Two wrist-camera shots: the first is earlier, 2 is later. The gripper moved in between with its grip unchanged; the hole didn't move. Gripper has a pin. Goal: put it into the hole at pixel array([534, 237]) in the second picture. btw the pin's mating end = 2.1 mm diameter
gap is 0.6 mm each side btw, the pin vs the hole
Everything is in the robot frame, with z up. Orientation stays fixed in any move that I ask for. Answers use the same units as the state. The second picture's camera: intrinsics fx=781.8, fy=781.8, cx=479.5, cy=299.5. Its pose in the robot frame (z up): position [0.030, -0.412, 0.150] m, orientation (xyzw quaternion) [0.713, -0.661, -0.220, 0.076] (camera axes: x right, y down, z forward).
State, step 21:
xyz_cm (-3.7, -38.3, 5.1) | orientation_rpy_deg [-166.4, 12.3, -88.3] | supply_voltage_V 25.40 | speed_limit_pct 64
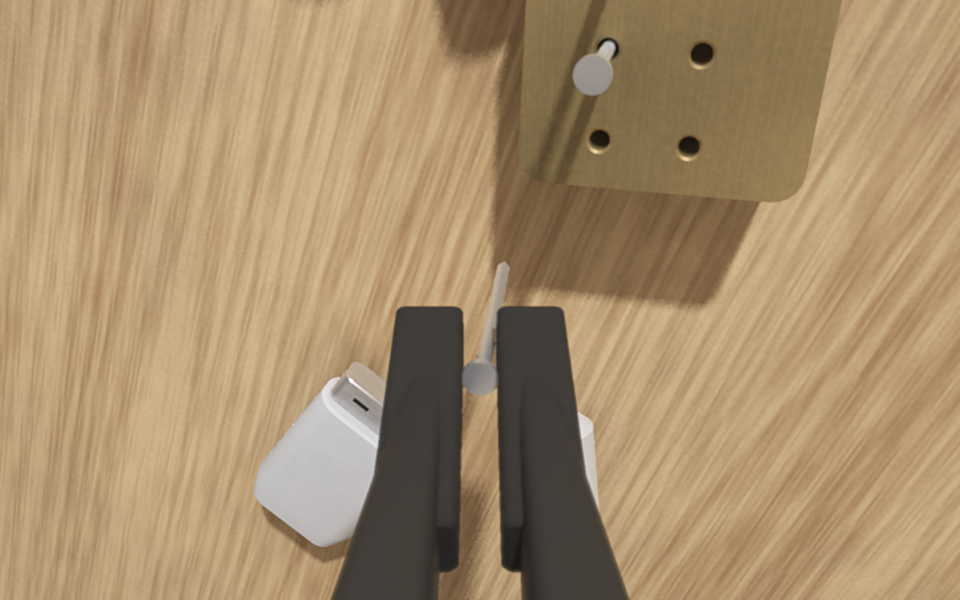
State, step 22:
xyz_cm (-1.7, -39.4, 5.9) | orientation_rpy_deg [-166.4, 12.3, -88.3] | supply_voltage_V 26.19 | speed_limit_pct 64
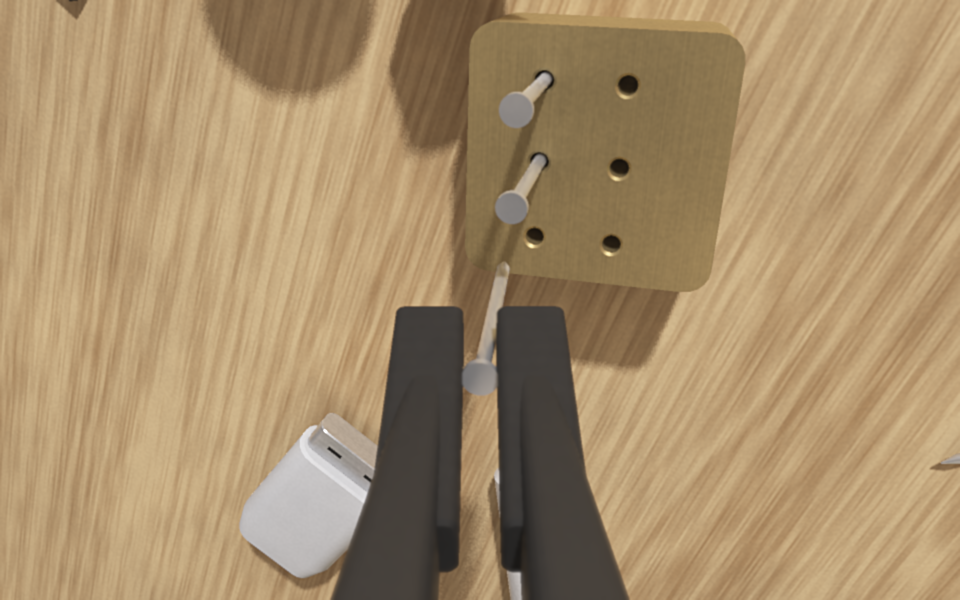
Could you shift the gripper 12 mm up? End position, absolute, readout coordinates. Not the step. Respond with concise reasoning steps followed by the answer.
Now at (-1.7, -39.4, 5.9)
Move by (0.0, 0.0, 1.2)
x: -1.7 + 0.0 = -1.7
y: -39.4 + 0.0 = -39.4
z: 5.9 + 1.2 = 7.1
Final answer: (-1.7, -39.4, 7.1)
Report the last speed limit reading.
64%
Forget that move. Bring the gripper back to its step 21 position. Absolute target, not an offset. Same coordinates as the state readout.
(-3.7, -38.3, 5.1)
